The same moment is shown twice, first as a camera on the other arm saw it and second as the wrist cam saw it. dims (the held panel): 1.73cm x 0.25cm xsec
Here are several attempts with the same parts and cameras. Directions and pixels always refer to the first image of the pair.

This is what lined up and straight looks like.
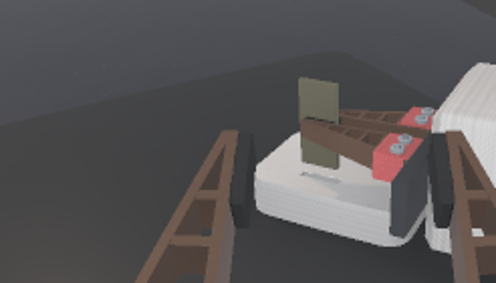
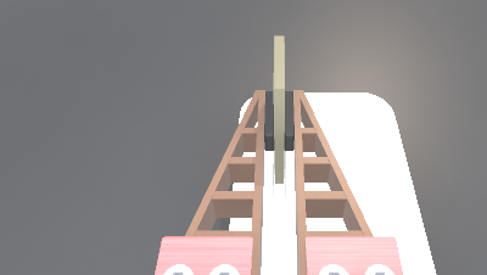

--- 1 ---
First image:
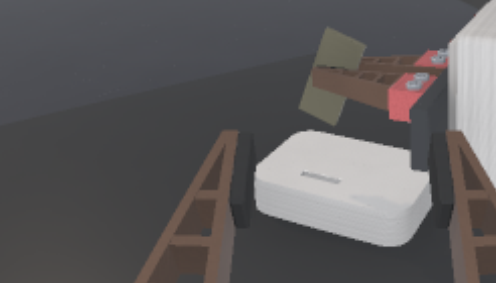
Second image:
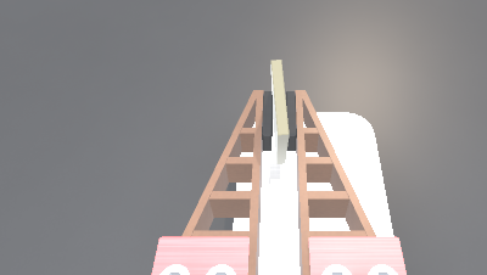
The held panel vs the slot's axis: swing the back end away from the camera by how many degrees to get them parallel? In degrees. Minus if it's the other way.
9

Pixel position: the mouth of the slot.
(320, 177)

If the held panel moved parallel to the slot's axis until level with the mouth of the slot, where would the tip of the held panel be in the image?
(319, 174)

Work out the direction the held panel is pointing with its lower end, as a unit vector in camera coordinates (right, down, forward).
[-0.31, 0.81, 0.50]

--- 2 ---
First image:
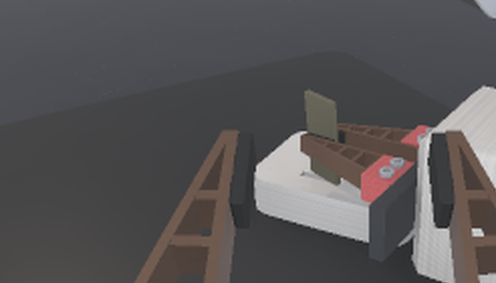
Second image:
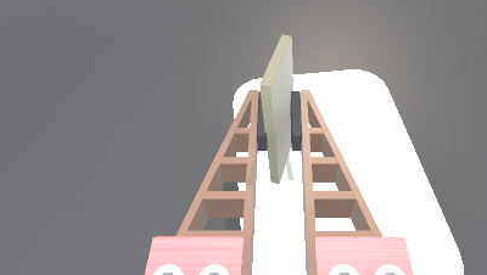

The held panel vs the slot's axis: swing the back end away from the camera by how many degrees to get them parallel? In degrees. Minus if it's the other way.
1

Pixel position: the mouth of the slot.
(320, 177)

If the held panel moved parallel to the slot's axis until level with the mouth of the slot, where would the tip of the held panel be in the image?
(325, 178)

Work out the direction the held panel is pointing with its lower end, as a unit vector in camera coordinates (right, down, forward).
[0.05, 0.91, 0.42]

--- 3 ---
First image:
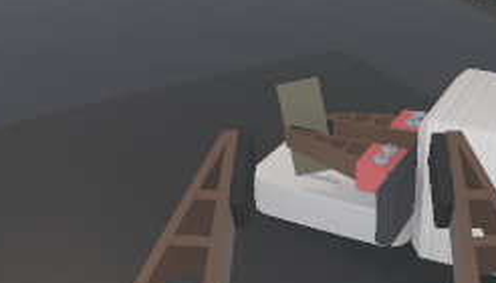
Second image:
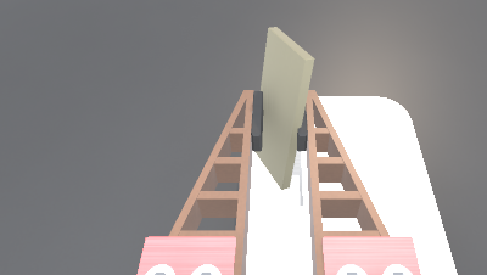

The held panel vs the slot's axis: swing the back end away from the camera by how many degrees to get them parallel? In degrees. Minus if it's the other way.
-14

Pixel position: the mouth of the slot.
(320, 177)

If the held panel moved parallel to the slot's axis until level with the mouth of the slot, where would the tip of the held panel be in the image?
(316, 185)

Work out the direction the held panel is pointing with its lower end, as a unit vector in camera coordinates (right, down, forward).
[0.19, 0.97, 0.16]
